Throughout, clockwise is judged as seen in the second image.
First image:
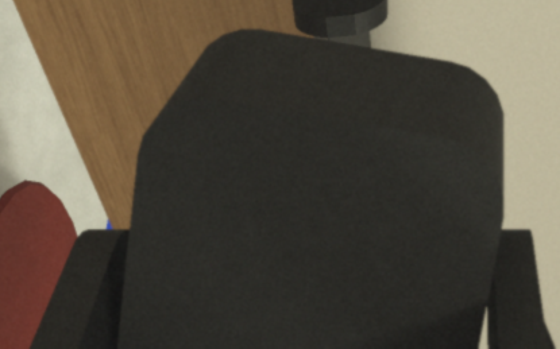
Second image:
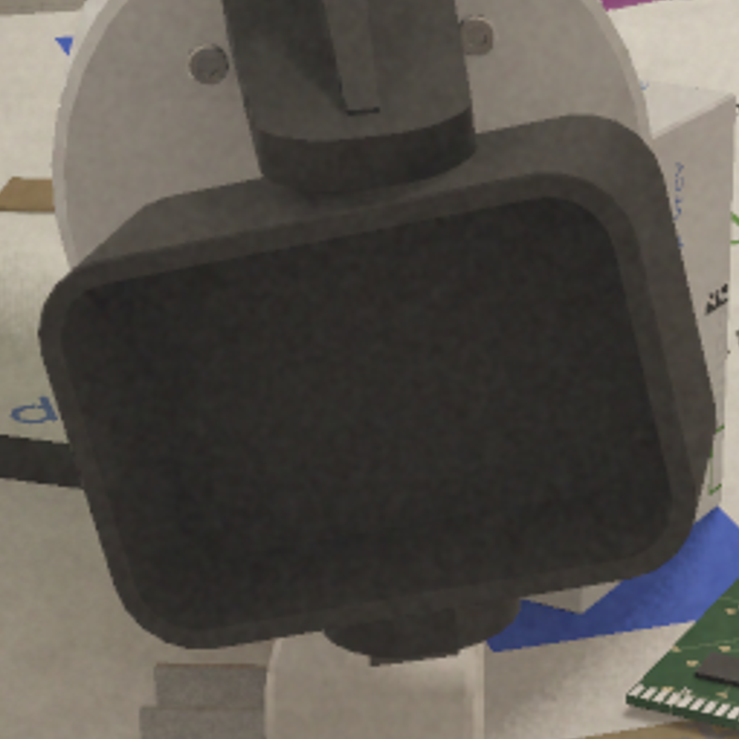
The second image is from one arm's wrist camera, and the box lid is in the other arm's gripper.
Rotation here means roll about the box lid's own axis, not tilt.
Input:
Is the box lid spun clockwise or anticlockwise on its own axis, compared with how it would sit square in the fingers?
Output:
Anticlockwise
